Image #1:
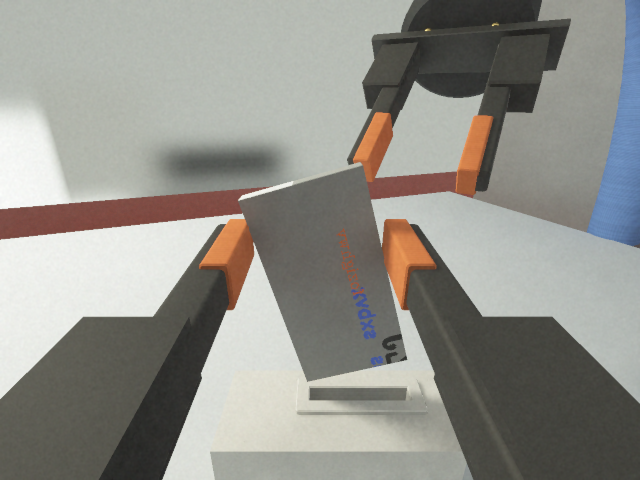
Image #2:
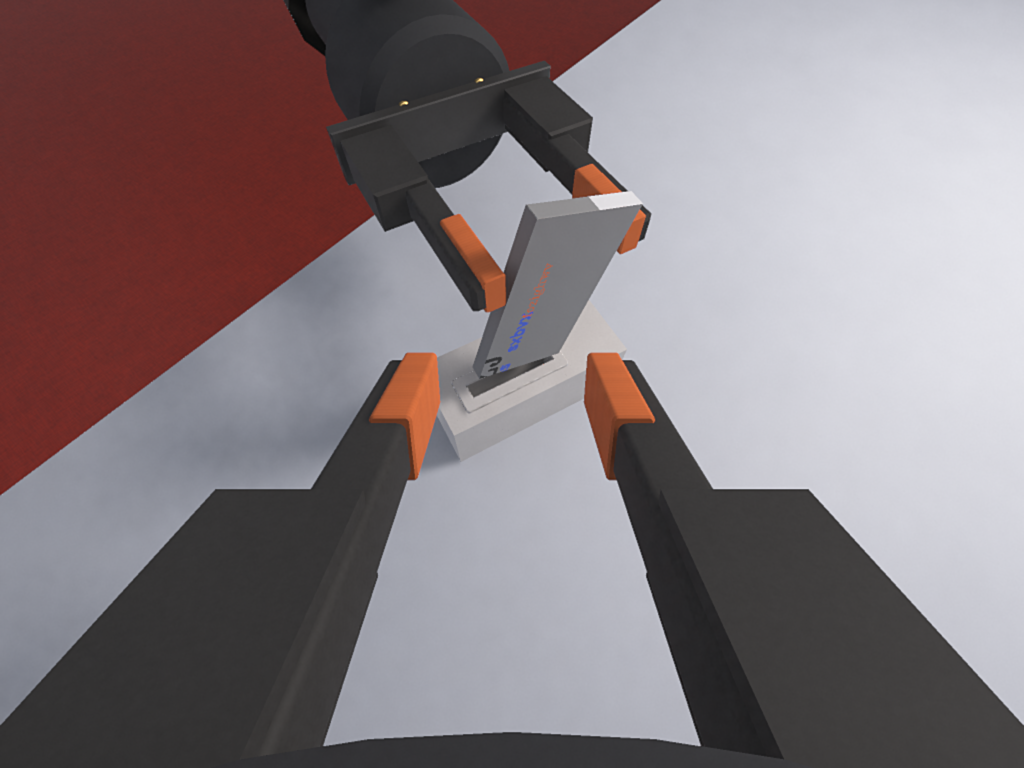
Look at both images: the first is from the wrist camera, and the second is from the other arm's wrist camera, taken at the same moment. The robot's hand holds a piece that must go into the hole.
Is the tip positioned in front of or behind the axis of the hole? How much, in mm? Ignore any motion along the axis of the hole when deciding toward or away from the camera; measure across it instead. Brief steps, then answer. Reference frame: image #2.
Image #2: tip at x=517, y=360, hole at x=510, y=371
Image #1: tip at x=355, y=365, hole at x=359, y=393
Let g be the gap along the axis, d the offset away from image #2's camera, and s the offset to the right in image #2
s ≈ 2.7 mm
In image #2 it looks 5.3 mm out along the axis: 0.47 g + 0.88 d - 0.01 s = 5.3
In image #1 it looks 10.1 mm out along the axis: 0.69 g - 0.67 d + 0.27 s = 10.1
Solving: g = 12.8 mm, d = -0.8 mm
So: 0.8 mm in front

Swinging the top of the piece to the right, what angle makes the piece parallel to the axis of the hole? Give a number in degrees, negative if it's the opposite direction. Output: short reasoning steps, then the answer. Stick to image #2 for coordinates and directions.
Tip at x=517, y=360
50 mm back along its center line: x=554, y=276
If it were straight, that would be at x=521, y=288
The difference has a component of 33.1 px to the right
At about 2.87 px/mm, that's 33.1 / 2.87 = 11.5 mm
Its top leans asin(11.5 / 50) = 13° that way, so its tip points to the left
So: -13

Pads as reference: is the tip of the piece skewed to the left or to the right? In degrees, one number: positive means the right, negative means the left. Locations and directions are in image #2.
-16

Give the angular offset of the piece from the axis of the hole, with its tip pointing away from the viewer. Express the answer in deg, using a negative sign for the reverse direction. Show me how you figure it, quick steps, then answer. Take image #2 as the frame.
Tip at x=517, y=360
50 mm back along its center line: x=554, y=276
If it were straight, that would be at x=521, y=288
The difference has a component of 16.3 px away from the viewer
At about 2.28 px/mm, that's 16.3 / 2.28 = 7.1 mm
Its top leans asin(7.1 / 50) = 8° that way, so its tip points toward the viewer
So: -8
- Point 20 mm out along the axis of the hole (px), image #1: x=361, y=355
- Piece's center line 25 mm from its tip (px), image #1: x=341, y=317
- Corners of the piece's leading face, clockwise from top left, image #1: x=307, y=370, x=403, y=349, x=407, y=360, x=307, y=382
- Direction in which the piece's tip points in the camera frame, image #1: [0.27, 0.89, 0.36]
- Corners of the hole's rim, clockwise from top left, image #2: x=466, y=385, x=545, y=347, x=553, y=358, x=473, y=397
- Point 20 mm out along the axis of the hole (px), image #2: x=511, y=349
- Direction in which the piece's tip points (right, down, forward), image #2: [-0.26, 0.55, 0.80]
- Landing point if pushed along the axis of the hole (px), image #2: x=516, y=373
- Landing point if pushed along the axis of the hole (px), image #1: x=354, y=389

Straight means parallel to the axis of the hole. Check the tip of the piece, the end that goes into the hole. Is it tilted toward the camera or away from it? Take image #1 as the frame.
Away from it

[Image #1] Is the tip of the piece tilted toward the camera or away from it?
away

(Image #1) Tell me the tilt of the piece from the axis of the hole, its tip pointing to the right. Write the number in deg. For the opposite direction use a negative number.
16
